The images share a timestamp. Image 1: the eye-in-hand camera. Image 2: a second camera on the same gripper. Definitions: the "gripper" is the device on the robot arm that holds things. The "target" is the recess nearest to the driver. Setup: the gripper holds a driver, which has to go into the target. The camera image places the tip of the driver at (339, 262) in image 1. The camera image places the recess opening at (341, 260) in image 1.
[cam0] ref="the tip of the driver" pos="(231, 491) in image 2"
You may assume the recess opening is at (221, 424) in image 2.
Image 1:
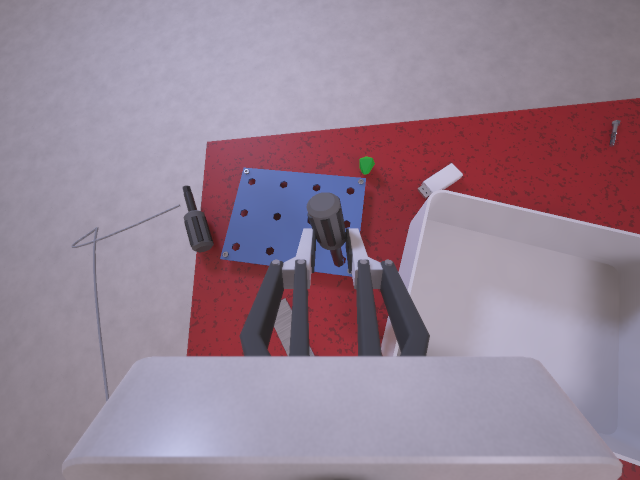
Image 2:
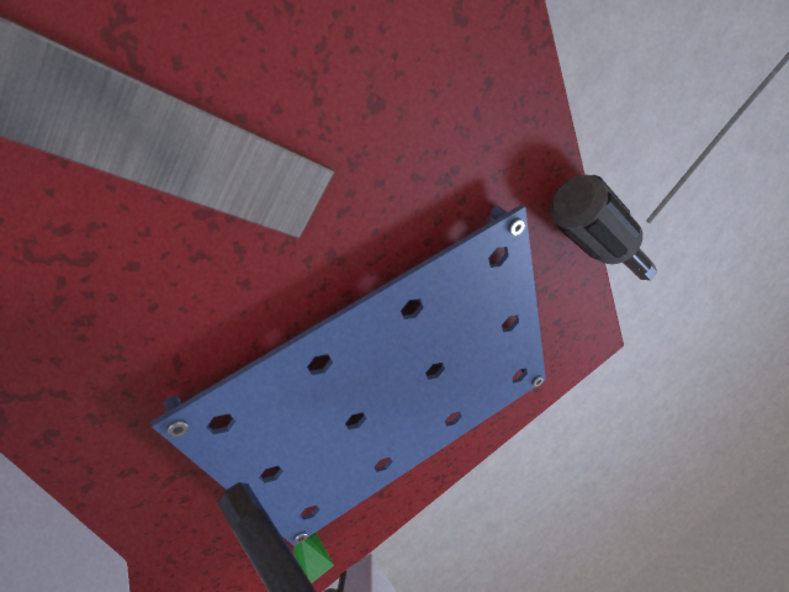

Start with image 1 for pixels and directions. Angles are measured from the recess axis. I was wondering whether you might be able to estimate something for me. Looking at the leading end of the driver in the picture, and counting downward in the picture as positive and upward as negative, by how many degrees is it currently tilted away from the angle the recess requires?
+19°

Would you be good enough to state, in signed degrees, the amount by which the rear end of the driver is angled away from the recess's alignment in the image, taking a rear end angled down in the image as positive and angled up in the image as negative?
-19°

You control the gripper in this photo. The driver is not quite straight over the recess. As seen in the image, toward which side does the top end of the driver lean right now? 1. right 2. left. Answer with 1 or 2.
2

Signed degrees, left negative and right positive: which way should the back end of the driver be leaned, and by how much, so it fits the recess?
+5°

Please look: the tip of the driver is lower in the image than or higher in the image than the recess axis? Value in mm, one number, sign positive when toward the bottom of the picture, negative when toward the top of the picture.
8.7

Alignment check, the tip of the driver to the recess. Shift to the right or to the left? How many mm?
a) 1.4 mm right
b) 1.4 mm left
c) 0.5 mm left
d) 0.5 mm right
a
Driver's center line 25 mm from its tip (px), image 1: (335, 248)
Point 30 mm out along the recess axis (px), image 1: (340, 254)
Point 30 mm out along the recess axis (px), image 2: (242, 494)
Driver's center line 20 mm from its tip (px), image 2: (268, 551)
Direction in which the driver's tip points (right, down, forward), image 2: [-0.63, -0.65, 0.43]
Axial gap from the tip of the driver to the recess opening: 33.4 mm
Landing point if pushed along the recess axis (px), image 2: (208, 410)
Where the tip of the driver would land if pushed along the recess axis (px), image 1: (340, 268)

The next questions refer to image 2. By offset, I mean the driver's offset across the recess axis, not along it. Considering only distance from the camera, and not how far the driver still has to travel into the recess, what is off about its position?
It is too close to the camera

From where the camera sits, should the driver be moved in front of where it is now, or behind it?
behind
